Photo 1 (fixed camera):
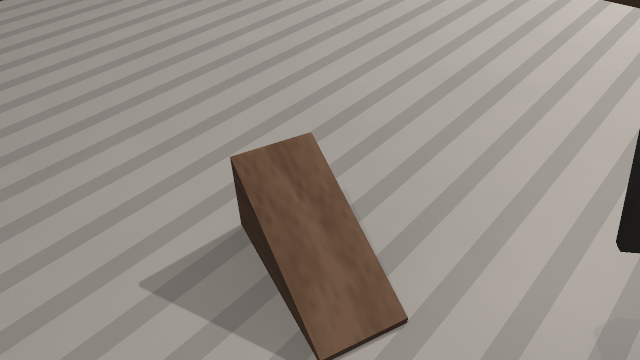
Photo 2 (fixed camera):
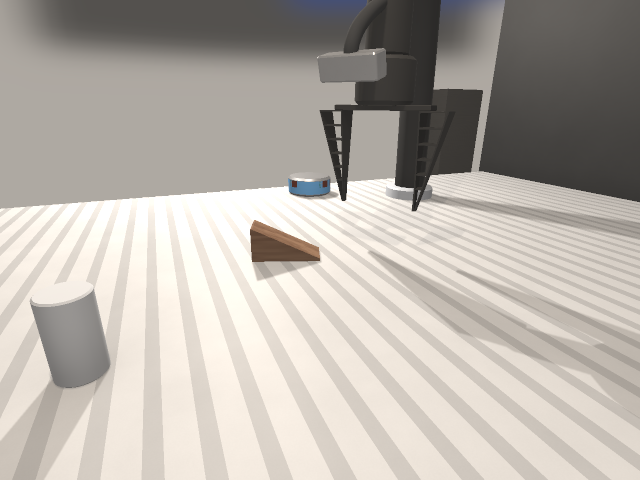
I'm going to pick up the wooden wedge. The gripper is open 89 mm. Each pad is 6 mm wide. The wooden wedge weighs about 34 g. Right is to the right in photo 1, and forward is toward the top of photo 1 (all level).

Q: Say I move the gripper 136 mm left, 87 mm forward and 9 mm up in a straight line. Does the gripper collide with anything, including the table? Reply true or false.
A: false
